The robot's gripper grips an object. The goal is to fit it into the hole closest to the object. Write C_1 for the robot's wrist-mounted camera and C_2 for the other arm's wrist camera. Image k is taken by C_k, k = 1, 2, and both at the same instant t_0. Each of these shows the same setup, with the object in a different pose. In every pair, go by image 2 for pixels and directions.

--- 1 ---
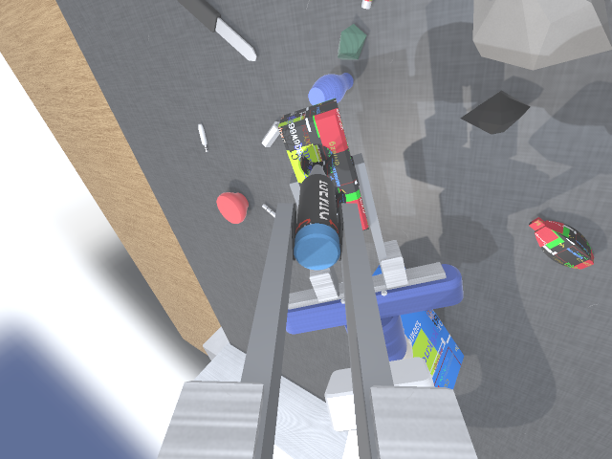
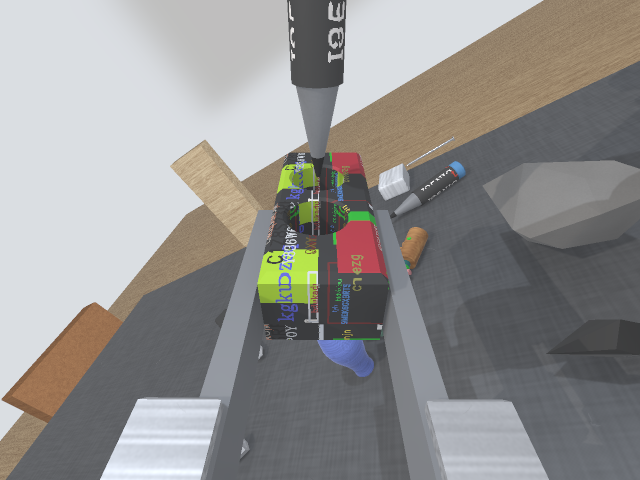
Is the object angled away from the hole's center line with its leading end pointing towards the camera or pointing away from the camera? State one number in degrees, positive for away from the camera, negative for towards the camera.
0.0
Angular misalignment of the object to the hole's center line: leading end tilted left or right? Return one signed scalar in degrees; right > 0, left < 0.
0.0
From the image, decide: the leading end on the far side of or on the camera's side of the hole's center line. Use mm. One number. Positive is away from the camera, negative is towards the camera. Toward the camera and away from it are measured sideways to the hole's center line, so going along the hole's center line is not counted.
0.0
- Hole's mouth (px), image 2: (318, 176)

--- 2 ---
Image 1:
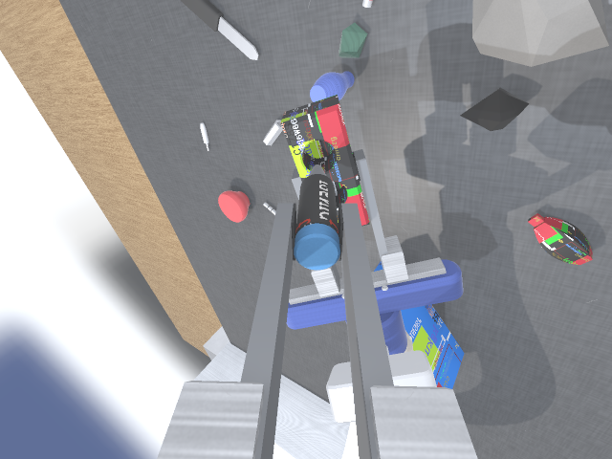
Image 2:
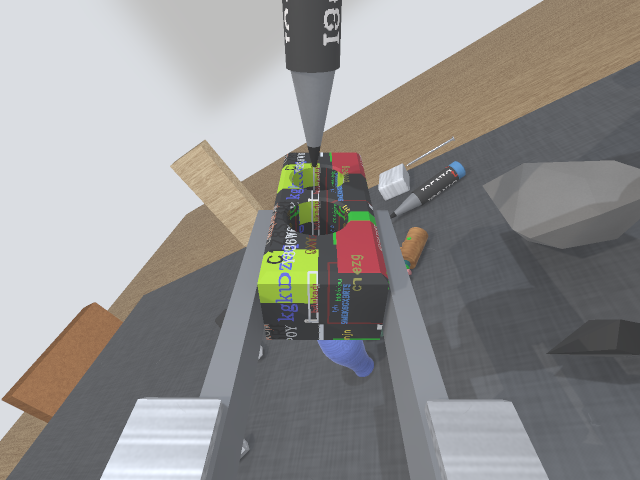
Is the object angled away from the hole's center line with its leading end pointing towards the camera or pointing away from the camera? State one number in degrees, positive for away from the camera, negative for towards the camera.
0.2
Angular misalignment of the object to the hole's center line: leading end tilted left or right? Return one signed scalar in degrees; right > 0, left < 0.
0.0
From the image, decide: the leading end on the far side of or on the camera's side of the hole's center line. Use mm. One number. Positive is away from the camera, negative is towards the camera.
-0.8
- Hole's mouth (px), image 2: (318, 176)

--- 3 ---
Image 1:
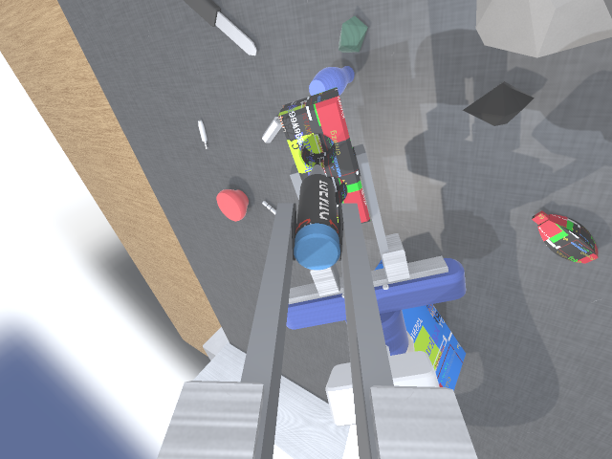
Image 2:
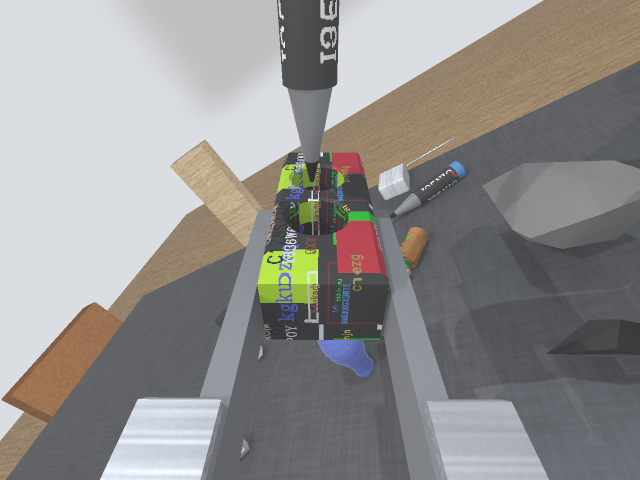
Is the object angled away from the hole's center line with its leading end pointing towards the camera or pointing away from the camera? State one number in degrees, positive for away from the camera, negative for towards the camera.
0.2
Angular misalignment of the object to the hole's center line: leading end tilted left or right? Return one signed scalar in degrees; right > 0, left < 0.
0.0
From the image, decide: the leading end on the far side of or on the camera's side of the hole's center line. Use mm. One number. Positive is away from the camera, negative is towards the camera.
-5.8
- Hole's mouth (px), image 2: (318, 176)
